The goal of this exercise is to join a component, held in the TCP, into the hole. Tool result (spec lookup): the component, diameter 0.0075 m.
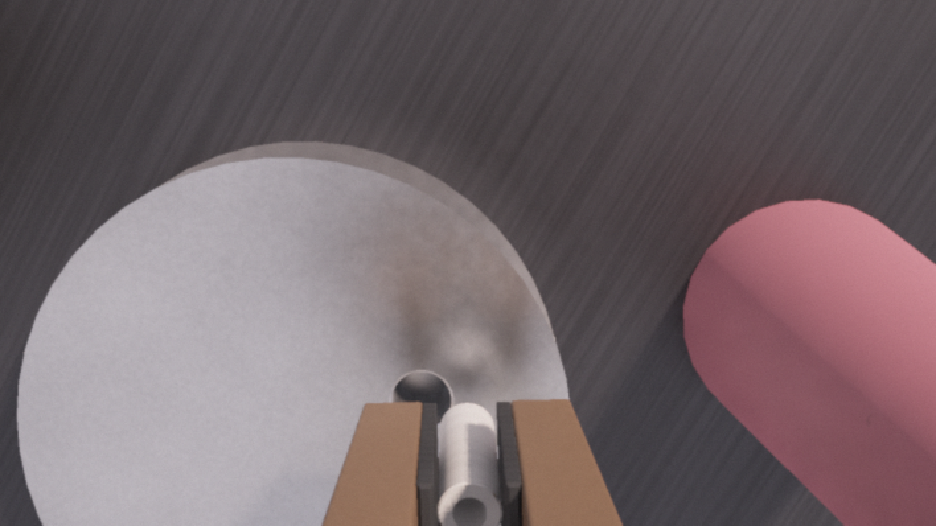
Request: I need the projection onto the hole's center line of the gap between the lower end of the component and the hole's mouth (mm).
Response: 9.1 mm
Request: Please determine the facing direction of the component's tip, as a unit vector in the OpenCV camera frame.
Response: [0.03, -0.14, 0.99]
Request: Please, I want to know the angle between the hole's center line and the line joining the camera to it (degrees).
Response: 23°
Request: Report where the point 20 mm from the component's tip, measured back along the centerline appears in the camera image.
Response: (469, 501)
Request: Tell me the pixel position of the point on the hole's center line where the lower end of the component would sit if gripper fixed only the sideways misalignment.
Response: (419, 427)
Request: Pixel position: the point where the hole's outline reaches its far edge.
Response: (420, 429)
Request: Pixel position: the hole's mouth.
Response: (421, 401)
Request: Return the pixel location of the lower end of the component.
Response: (467, 429)
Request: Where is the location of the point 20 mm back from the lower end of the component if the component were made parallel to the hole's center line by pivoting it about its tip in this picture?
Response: (469, 501)
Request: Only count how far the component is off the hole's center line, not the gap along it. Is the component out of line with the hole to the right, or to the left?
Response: right
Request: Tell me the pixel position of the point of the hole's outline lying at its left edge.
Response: (391, 400)
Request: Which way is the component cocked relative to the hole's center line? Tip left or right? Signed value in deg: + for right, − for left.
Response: 0
